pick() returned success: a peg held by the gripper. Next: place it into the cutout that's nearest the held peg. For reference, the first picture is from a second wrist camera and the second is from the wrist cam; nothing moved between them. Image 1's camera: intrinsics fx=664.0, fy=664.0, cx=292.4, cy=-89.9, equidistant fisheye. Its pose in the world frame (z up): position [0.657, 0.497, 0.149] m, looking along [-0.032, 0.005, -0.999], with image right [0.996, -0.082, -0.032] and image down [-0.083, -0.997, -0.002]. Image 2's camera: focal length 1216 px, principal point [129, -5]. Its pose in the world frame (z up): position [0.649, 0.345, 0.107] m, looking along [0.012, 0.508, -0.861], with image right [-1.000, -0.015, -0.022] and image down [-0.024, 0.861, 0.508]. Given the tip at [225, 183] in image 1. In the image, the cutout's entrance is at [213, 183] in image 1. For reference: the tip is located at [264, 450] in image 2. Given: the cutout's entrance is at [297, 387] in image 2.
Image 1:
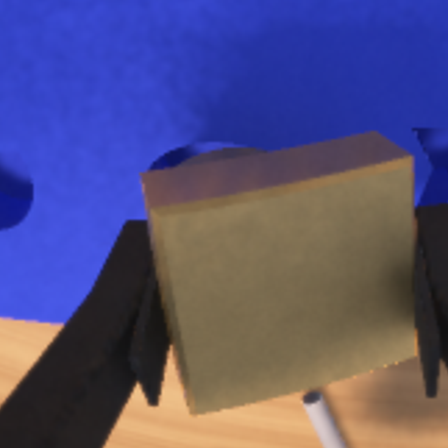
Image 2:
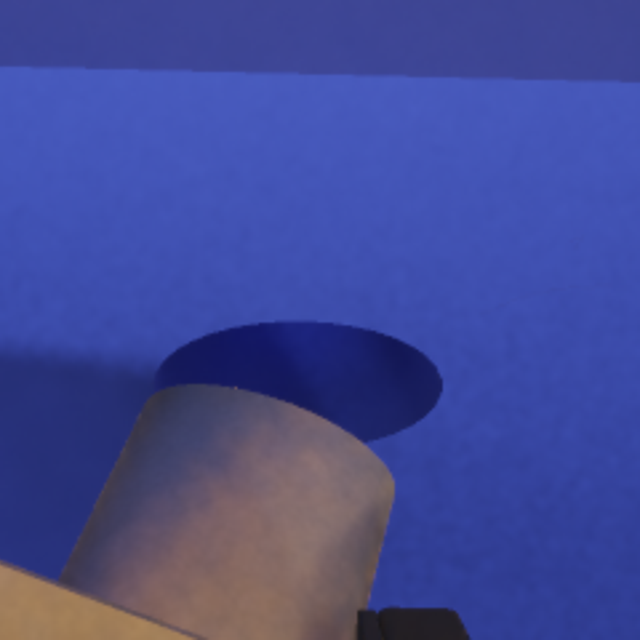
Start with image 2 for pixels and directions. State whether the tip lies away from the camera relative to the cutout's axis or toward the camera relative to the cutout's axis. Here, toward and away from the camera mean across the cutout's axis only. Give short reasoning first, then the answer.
Image 2: tip at [264, 450], cutout at [297, 387]
Image 1: tip at [225, 183], cutout at [213, 183]
Let g be the gap along the axis, d the offset away from image 2's camera, and s the offset to the right in image 2
s ≈ -3.9 mm
In image 2 it looks 5.6 mm out along the axis: 0.75 g + 0.66 d + 0.01 s = 5.6
In image 1 it looks -1.0 mm out along the axis: 0.42 g - 0.76 d + 0.5 s = -1.0
Solving: g = 5.8 mm, d = 2.0 mm
Answer: Away
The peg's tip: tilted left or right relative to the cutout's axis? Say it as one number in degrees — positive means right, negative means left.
20
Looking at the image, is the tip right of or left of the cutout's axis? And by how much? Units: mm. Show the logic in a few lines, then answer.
Tip at [264, 450], cutout at [297, 387]
Gap along the axis ≈ 5.8 mm
Pushed straight in, it lands at [260, 404]
Its miss has a component of 38.3 px left
Scale that way ≈ 9.79 px/mm
Offset = 38.3 / 9.79 = 3.9 mm
Answer: Left, 3.9 mm
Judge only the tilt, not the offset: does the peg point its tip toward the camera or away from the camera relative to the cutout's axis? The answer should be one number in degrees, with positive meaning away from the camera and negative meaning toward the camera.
4
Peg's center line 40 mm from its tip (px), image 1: [288, 281]
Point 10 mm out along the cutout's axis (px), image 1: [206, 203]
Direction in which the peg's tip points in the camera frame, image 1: [-0.32, 0.01, 0.95]
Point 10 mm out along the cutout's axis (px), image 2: [307, 470]
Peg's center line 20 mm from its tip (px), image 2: [200, 627]
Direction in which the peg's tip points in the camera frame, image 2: [0.37, -0.45, 0.81]
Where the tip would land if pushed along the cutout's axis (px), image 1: [229, 172]
